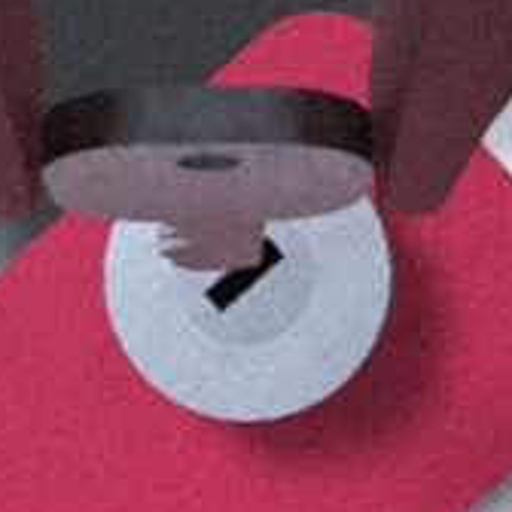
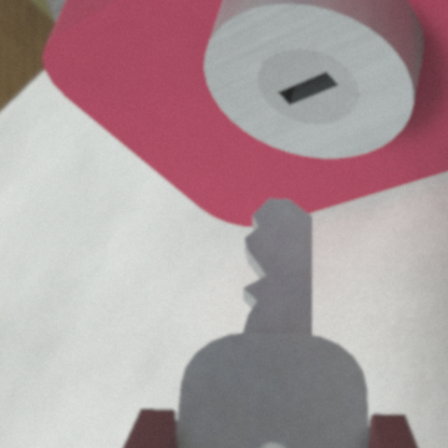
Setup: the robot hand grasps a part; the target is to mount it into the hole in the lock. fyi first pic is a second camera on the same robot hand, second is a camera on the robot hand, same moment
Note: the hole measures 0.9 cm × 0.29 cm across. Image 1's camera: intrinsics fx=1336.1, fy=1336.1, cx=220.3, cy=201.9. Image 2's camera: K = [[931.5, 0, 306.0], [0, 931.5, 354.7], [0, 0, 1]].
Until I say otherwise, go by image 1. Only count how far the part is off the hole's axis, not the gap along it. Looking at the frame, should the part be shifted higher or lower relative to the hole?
Lower
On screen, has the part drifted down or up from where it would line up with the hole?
Up
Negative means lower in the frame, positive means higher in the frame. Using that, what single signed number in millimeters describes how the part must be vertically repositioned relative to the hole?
-1 mm
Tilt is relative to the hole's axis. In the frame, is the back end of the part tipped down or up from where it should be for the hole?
up
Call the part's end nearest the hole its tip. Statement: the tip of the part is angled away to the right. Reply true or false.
false
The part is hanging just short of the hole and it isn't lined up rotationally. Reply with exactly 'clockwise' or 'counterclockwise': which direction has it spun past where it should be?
clockwise
